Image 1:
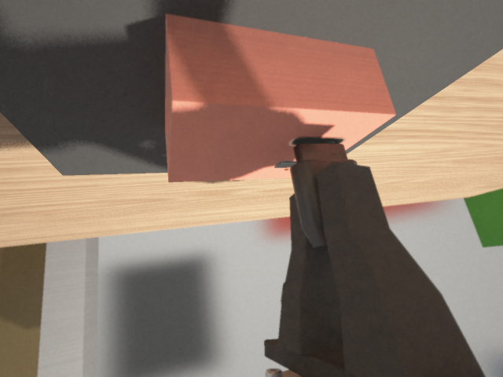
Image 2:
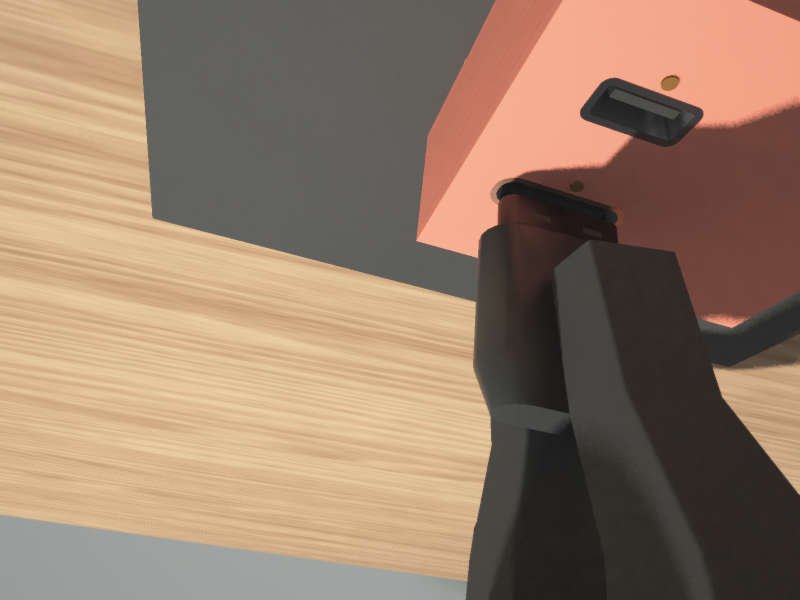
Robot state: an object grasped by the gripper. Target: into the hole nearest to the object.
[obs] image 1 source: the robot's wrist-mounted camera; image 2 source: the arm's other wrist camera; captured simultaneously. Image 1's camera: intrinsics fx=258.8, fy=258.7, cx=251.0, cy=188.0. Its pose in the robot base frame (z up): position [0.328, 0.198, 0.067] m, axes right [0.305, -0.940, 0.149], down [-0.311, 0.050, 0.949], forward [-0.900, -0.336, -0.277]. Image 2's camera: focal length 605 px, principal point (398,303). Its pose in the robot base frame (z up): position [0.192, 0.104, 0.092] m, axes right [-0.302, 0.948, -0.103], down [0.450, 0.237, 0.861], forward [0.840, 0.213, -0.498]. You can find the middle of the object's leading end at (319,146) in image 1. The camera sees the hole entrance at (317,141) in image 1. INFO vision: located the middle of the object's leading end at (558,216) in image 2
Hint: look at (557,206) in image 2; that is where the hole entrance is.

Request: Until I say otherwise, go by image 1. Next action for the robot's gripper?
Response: It's lined up and straight, so push it straight in.
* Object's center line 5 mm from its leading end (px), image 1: (322,159)
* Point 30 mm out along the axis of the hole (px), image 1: (338,225)
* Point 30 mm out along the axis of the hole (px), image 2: (563,384)
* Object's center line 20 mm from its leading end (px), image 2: (562,330)
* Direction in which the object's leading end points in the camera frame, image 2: [0.10, -0.86, 0.50]
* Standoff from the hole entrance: 1.8 mm
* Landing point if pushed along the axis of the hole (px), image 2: (557,207)
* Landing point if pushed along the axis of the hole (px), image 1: (317,141)
